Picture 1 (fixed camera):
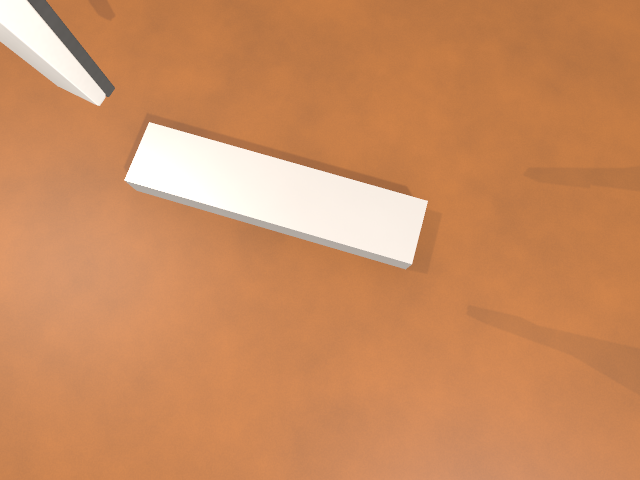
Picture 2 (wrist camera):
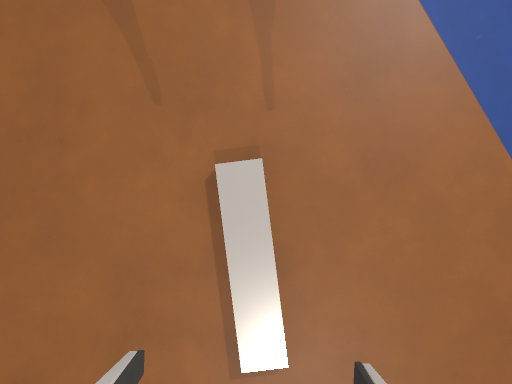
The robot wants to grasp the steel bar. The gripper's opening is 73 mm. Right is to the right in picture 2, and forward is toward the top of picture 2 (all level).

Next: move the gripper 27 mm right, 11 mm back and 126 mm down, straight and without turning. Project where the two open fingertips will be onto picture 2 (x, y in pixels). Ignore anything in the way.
[240, 291] and [344, 296]

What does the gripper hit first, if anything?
Nothing
